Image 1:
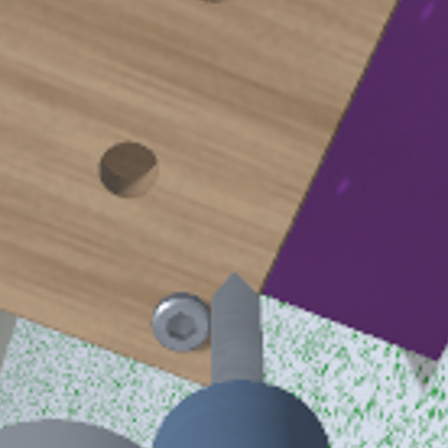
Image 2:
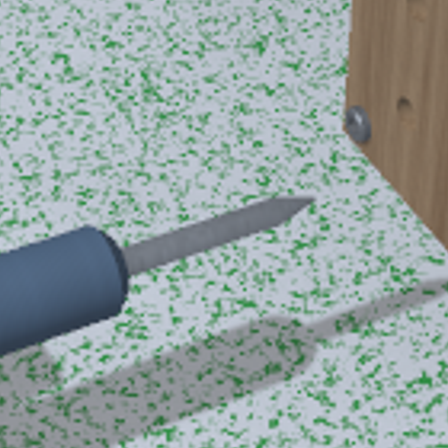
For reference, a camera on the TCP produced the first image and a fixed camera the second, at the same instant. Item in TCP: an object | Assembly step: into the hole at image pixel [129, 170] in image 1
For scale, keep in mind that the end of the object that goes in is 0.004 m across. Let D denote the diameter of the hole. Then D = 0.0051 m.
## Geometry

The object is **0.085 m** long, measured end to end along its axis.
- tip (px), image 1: (234, 276)
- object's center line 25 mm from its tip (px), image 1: (239, 416)
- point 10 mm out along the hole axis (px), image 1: (126, 216)
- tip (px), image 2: (314, 198)
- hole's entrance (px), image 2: (406, 115)
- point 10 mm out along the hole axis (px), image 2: (343, 135)
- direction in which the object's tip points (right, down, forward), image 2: [0.84, -0.24, 0.49]
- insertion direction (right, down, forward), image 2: [0.85, -0.23, 0.47]
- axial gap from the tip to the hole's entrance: 14.1 mm
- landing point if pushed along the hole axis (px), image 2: (403, 168)
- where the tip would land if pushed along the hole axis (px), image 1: (231, 207)

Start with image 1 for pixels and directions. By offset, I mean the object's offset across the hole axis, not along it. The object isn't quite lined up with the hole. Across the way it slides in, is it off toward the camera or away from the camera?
away

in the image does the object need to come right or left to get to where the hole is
left

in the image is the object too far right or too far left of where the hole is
too far right
